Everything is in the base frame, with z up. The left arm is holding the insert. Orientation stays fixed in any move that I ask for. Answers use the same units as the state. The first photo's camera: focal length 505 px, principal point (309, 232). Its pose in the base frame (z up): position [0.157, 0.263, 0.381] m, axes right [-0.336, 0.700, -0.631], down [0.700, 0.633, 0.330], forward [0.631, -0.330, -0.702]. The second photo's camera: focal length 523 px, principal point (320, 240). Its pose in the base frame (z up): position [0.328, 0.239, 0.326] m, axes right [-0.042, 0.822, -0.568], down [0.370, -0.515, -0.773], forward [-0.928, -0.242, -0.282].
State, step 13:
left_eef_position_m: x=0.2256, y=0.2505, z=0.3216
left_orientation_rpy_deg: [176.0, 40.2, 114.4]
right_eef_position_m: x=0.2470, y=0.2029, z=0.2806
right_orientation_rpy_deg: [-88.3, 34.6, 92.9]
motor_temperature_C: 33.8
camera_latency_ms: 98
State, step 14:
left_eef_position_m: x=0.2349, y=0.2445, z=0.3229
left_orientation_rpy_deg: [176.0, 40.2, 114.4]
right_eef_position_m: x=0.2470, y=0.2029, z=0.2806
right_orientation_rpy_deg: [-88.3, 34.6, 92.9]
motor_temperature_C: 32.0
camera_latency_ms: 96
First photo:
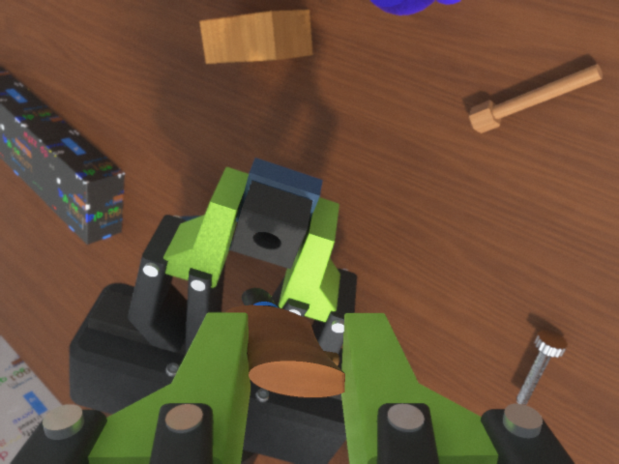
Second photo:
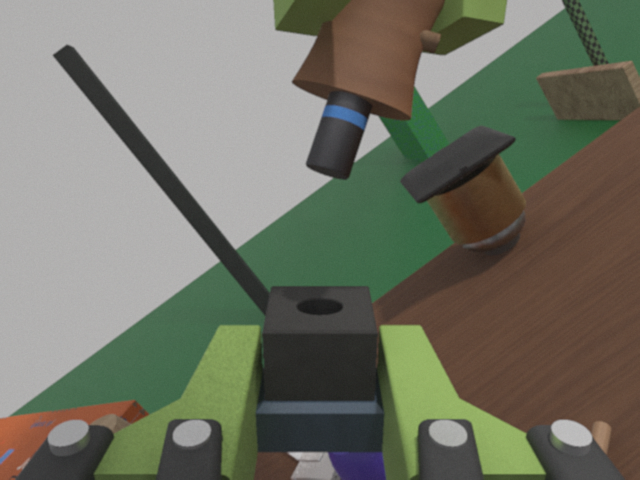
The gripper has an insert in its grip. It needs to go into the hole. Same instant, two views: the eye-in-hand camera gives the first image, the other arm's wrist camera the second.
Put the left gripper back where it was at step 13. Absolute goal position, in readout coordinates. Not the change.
x=0.2256, y=0.2505, z=0.3216
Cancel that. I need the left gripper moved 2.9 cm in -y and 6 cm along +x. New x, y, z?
x=0.2949, y=0.2155, z=0.3229
